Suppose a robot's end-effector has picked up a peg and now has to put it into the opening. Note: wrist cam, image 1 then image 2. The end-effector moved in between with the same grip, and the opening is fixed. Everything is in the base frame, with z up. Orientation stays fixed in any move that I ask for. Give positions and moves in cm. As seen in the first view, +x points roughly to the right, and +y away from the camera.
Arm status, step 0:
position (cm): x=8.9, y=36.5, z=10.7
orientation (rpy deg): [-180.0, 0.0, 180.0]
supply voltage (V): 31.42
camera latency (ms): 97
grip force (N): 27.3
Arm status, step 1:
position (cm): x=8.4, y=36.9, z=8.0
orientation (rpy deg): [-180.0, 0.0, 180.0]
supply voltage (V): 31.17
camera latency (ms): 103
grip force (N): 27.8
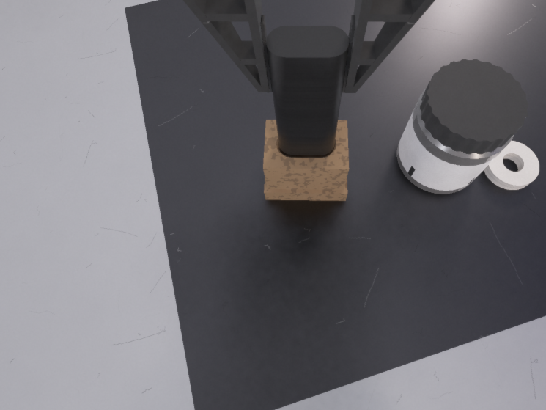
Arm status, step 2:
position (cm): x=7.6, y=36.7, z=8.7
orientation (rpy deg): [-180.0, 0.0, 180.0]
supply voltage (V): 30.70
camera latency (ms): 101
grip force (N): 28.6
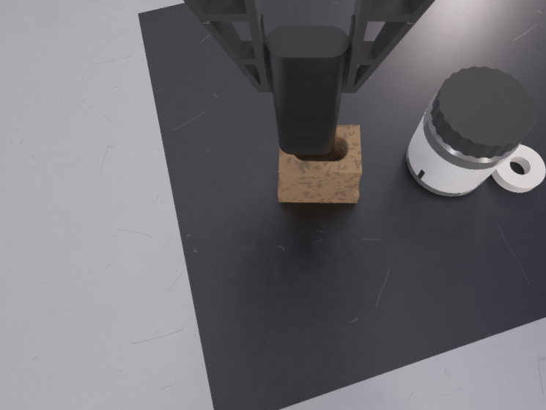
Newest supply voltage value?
30.70 V
